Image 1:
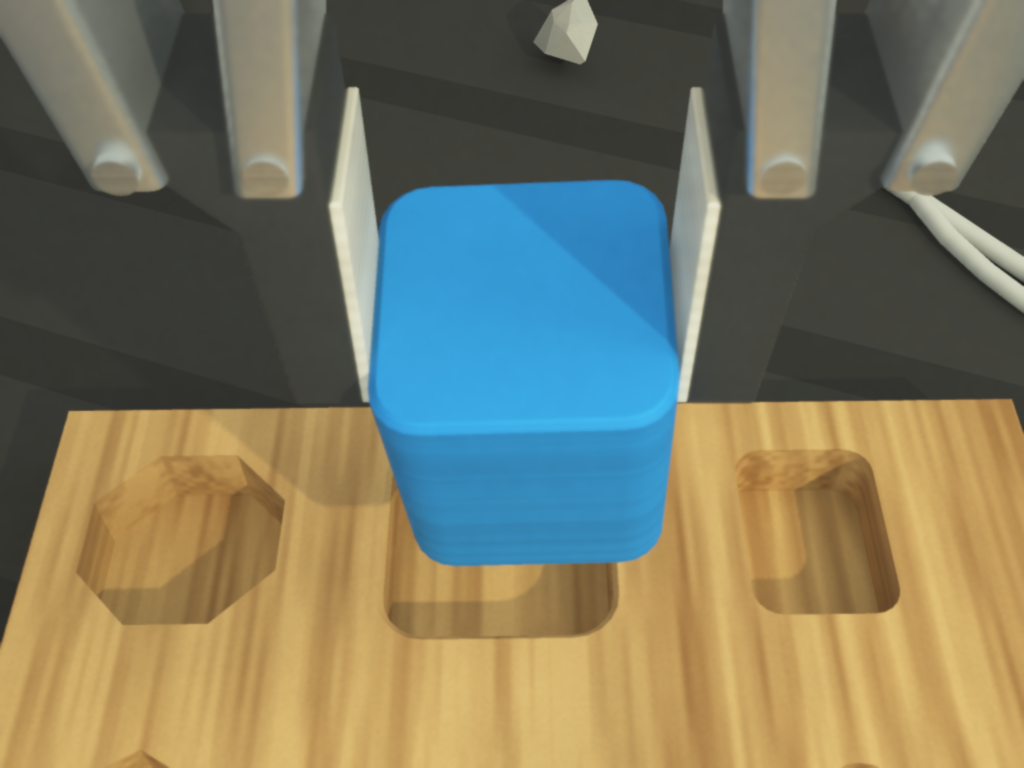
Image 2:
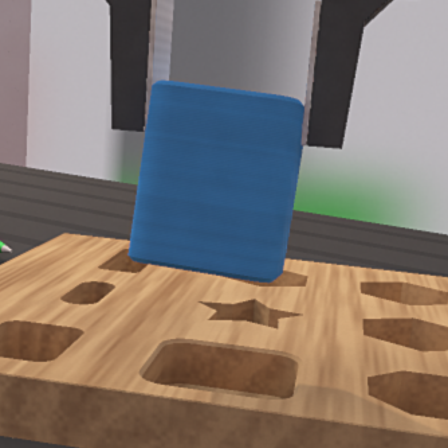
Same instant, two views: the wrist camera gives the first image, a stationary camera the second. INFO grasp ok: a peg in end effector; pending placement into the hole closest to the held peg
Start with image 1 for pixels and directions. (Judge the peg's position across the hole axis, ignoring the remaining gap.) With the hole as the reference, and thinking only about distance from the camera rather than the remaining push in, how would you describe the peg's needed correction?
Further from the camera
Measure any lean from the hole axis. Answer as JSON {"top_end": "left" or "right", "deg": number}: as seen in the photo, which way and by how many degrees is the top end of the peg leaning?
{"top_end": "left", "deg": 3}
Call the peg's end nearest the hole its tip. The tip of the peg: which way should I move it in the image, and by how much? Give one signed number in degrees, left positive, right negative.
3°
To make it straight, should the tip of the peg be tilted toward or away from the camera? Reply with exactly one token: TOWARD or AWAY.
TOWARD
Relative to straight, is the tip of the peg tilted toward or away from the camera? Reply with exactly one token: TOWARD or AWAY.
AWAY
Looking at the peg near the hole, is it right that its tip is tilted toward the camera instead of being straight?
No
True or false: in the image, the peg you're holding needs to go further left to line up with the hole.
True
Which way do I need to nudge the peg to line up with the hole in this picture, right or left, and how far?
Left, 6.9 mm
